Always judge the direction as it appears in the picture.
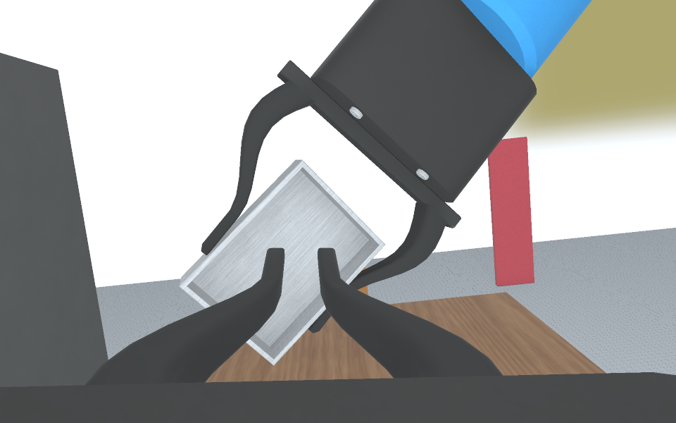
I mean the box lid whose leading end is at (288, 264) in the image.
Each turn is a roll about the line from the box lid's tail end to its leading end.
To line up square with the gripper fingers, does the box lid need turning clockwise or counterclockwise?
counterclockwise
